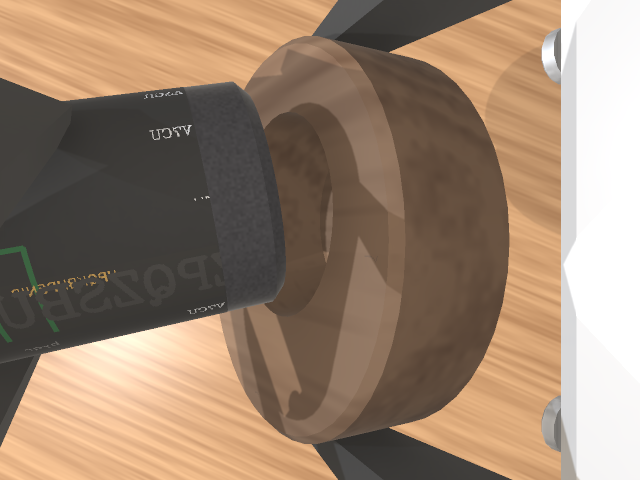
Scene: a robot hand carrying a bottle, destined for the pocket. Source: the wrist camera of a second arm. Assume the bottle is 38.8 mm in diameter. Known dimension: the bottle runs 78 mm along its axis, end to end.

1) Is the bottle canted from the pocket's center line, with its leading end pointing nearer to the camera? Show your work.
If it were straight, the bottle would be seen about 66° from end-on
It's seen about 82° from end-on
Its back end leans 82 - 66 = 16° further from the camera, so its leading end points nearer to the camera
Answer: yes
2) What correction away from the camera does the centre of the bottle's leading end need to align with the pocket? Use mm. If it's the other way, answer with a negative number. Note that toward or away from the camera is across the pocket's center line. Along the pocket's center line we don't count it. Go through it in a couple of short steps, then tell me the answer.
Leading end at (260, 192), pocket at (279, 215)
Gap along the axis ≈ 7.6 mm
Pushed straight in, it lands at (298, 194)
Its miss has a component of 17.5 px nearer to the camera
Scale that way ≈ 2.33 px/mm
Offset = 17.5 / 2.33 = 7.5 mm
Answer: 7.5
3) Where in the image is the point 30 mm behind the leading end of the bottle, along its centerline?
(82, 223)
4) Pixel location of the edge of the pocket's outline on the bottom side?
(276, 314)
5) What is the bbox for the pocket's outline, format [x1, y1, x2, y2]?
[242, 112, 332, 316]
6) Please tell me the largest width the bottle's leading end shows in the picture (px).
198 px
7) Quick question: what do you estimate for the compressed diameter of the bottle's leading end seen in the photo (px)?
29 px
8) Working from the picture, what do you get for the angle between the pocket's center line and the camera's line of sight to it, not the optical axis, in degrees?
64 degrees
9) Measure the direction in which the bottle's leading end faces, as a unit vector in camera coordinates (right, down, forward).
[0.95, -0.19, 0.24]
